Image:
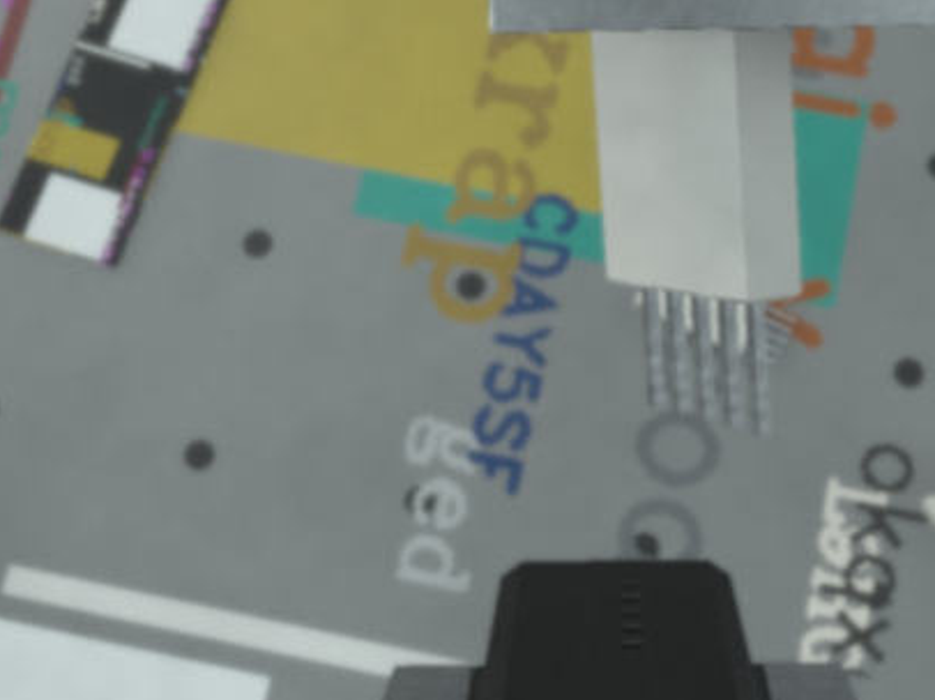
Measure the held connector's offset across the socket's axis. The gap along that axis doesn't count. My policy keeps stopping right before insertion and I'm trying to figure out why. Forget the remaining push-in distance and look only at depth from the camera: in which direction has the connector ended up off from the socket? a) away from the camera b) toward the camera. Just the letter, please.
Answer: b
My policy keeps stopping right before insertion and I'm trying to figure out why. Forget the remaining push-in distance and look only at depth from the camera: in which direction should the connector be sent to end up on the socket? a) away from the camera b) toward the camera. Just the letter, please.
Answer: a
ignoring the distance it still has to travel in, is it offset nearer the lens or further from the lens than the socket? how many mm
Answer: nearer the lens, 1.1 mm
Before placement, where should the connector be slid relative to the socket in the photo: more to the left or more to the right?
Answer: It should be slid more to the left.
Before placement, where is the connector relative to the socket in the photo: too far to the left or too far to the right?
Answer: It's too far to the right.
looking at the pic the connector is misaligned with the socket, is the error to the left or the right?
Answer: to the right
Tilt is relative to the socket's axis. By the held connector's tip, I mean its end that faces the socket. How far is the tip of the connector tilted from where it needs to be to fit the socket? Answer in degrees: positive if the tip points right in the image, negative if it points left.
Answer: +3°
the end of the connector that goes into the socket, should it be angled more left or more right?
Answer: left
